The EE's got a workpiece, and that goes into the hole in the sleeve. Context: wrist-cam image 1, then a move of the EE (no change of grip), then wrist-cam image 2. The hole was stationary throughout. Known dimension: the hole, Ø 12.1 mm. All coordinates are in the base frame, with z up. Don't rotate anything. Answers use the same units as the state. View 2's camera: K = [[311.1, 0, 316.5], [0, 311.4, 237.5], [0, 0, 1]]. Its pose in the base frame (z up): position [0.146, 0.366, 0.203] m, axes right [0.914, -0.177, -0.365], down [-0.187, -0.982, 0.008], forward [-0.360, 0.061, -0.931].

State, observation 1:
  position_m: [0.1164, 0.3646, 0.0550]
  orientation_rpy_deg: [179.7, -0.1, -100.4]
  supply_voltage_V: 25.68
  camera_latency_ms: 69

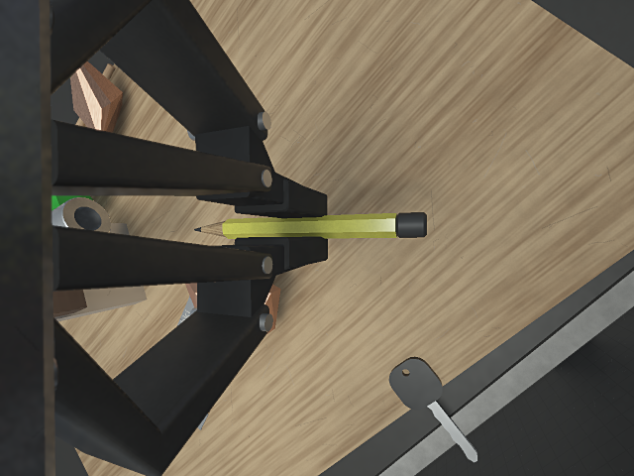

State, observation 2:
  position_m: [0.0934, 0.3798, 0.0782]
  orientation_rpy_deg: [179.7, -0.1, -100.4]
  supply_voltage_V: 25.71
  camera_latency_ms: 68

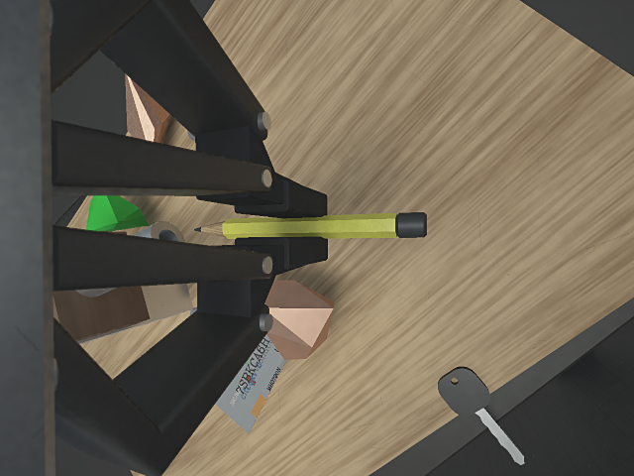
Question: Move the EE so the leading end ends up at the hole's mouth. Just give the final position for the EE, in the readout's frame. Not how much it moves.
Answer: [0.0761, 0.3777, 0.0782]
